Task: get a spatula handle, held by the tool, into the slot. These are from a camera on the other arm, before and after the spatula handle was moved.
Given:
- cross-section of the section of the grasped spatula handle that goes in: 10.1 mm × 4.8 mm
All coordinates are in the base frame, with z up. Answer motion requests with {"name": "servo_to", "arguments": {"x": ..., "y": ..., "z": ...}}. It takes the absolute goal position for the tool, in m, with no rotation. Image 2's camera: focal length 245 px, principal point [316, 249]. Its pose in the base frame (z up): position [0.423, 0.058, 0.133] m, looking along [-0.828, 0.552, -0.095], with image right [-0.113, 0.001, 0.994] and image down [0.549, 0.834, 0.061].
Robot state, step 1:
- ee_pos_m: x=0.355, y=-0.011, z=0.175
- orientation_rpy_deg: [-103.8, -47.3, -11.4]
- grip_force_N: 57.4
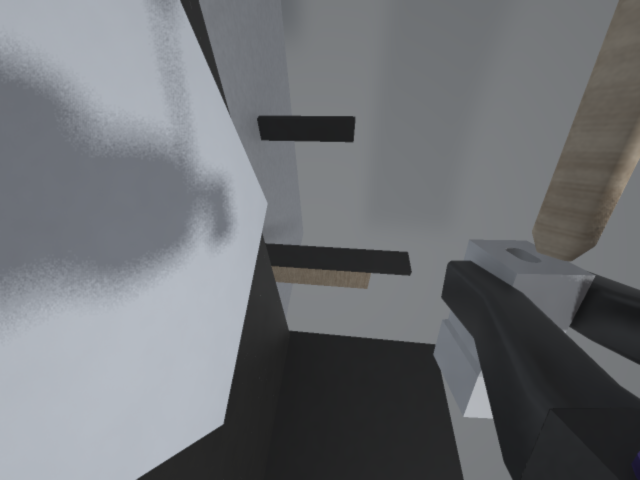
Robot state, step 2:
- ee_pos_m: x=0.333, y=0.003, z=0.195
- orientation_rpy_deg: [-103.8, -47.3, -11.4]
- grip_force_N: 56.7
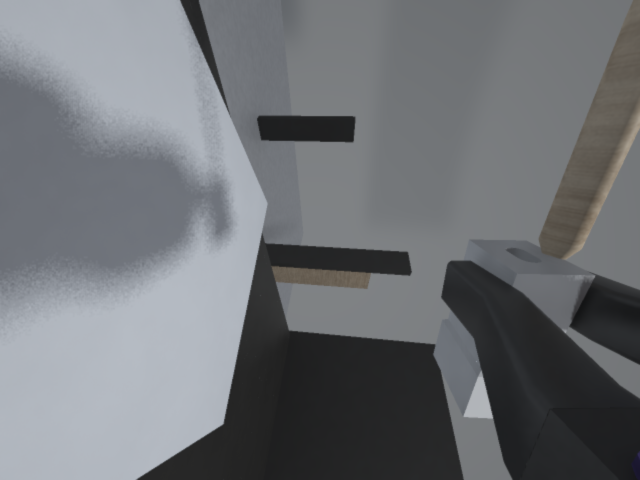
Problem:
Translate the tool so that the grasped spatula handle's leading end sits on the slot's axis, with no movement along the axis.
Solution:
{"name": "servo_to", "arguments": {"x": 0.333, "y": 0.003, "z": 0.186}}
